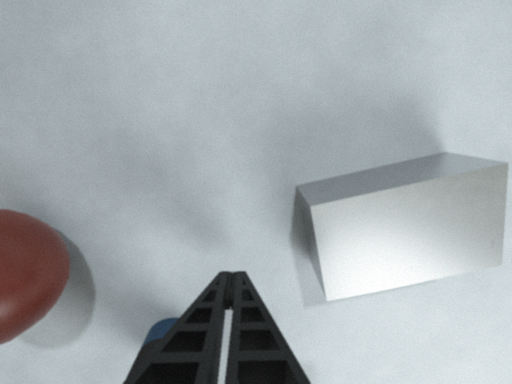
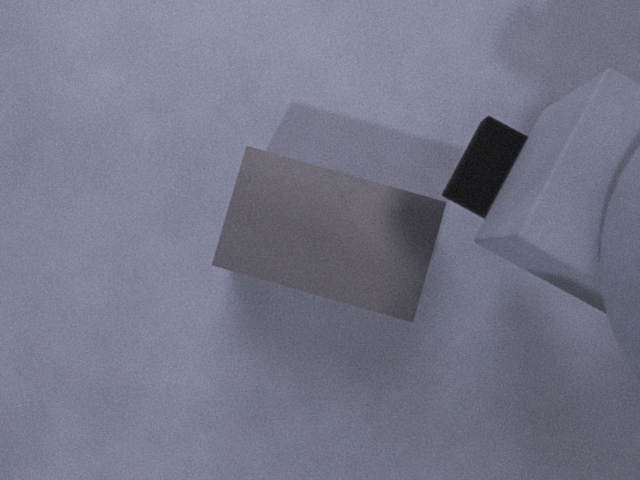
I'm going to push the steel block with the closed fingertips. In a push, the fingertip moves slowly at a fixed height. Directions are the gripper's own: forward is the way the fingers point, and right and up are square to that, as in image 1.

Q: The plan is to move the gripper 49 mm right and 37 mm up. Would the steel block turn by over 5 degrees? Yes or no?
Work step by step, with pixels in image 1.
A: The push goes from (232, 276) to (329, 210).
In image 1, it goes mostly right.
The center of mass is at (389, 221).
The push's line passes above the center of mass.
Pushing right, above the center of mass, turns it clockwise.
Answer: Yes
